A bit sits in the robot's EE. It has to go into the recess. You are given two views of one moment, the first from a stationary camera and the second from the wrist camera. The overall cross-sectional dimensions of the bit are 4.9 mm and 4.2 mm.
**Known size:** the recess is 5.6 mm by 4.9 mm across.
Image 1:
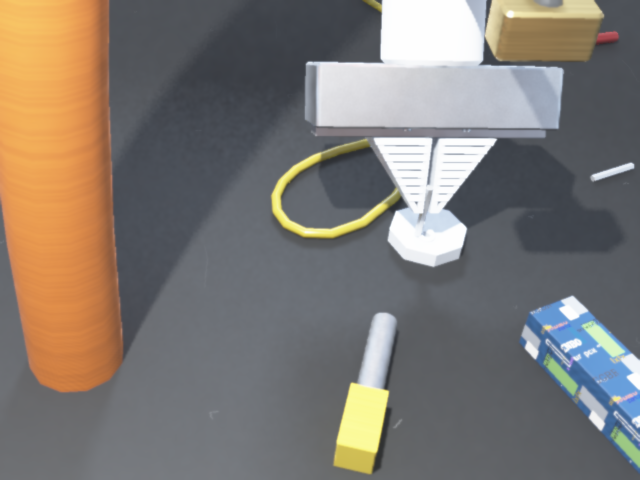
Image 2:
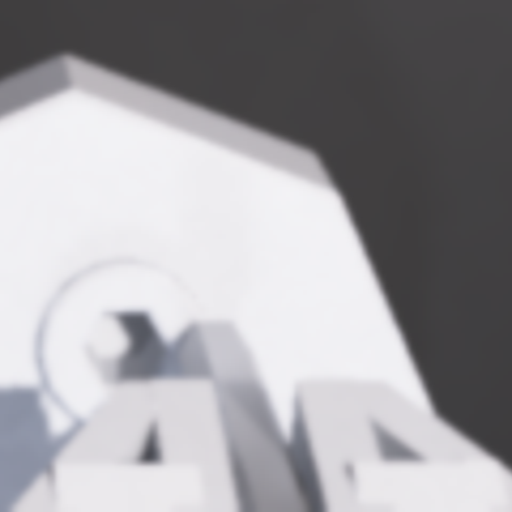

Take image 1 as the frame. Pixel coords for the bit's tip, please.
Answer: [417, 234]

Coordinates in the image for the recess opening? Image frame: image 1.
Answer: [426, 234]

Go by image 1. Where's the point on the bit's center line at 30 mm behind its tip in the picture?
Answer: [427, 197]

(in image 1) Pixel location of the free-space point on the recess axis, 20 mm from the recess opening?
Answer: [432, 209]

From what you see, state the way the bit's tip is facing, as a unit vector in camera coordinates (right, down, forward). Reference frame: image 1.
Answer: [-0.11, 0.71, 0.70]

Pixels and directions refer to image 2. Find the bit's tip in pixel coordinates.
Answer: [215, 351]

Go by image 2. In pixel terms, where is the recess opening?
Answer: [126, 351]

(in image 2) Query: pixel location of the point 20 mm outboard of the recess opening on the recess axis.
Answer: [156, 482]

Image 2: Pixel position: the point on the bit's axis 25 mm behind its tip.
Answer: [261, 490]

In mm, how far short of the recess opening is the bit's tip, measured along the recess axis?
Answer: 0.3 mm

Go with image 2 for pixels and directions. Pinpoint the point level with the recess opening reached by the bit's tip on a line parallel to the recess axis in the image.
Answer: [215, 349]

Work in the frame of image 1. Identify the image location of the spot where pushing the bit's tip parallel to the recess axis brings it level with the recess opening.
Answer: [417, 234]

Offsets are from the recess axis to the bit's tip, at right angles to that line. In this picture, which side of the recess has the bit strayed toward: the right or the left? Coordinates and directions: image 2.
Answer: It has strayed toward the right.

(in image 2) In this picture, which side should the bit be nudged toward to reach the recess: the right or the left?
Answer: It should be nudged toward the left.

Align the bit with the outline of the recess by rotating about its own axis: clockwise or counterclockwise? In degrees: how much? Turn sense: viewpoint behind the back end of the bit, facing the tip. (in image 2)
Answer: 0°

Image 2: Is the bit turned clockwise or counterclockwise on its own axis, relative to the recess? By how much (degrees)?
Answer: 0°

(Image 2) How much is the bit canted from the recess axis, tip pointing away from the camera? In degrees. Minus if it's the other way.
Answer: +4

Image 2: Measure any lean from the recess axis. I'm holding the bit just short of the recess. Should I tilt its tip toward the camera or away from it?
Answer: Toward the camera.
